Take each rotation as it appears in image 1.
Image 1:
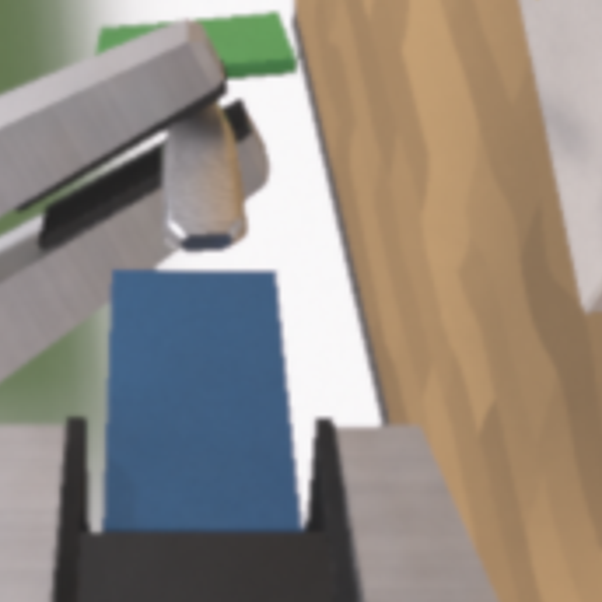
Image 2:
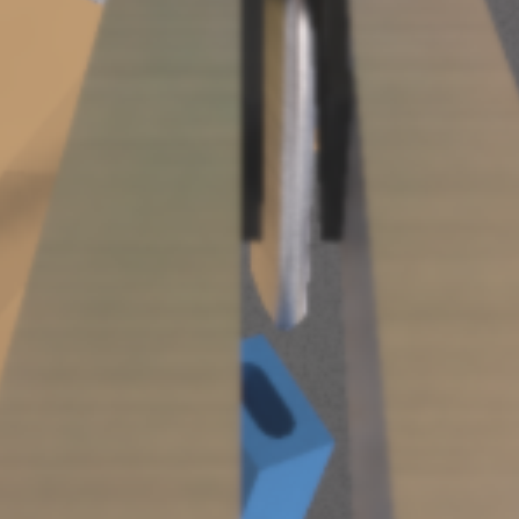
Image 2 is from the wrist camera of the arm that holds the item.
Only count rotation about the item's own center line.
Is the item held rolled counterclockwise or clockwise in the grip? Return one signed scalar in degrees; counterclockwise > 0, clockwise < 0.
-24
